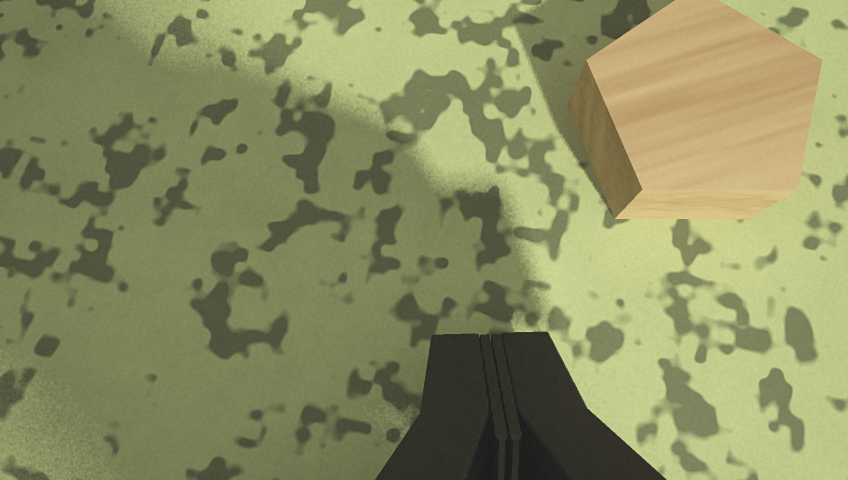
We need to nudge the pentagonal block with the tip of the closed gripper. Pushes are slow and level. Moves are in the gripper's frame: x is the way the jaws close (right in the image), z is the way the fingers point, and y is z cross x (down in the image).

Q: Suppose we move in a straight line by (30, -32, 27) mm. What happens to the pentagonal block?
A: It slides along with almost no turn.

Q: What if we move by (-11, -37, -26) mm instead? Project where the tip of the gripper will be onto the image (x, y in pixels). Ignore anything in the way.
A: (421, 258)
